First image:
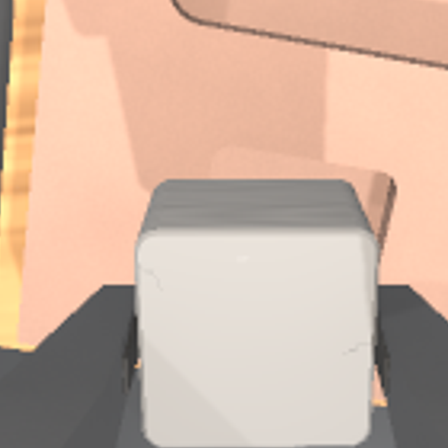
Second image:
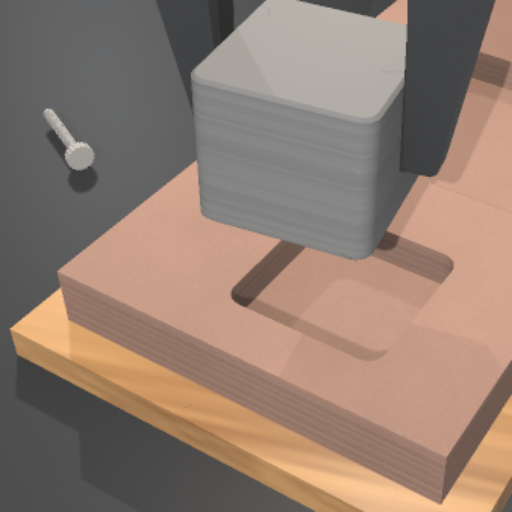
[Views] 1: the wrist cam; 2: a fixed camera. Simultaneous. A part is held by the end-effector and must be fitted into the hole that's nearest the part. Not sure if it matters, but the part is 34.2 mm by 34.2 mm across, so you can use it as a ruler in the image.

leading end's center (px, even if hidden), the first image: (254,275)
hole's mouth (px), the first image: (290,247)
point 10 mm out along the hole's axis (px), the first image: (292,265)
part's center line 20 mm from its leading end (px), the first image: (256,318)
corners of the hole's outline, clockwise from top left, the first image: (214,142), (401,174), (360,343), (186,316)
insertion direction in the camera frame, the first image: [0.00, -0.39, 0.92]
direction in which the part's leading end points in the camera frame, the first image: [-0.01, -0.37, 0.93]
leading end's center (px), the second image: (315,190)
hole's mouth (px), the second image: (344,278)
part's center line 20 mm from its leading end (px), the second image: (317,102)
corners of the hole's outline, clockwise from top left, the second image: (222,297), (318,204), (460,260), (375,366)
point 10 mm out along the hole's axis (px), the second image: (345,241)
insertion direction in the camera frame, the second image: [-0.04, 0.76, 0.65]
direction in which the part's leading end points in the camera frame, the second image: [-0.06, 0.77, 0.64]
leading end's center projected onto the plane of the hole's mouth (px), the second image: (316,264)
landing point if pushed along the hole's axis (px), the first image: (254,239)
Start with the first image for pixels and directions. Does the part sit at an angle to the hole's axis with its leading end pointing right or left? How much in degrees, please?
1° left
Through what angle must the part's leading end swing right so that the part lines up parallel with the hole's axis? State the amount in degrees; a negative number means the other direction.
+1
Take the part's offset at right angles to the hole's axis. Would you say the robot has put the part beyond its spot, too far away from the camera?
No
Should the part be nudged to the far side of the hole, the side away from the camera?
Yes
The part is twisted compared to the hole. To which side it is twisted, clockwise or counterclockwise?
Counterclockwise
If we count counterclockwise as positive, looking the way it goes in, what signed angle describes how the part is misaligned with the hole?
10°
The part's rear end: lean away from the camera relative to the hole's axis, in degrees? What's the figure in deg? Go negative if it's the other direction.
-1
